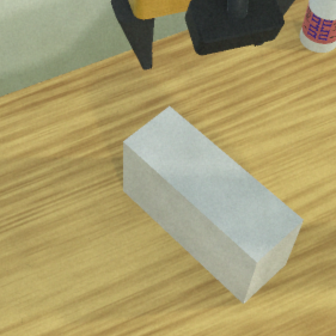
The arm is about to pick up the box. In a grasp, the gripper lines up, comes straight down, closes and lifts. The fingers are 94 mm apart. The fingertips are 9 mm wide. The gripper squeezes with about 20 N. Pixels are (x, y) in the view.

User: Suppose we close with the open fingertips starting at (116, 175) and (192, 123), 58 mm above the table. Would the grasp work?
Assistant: Yes.
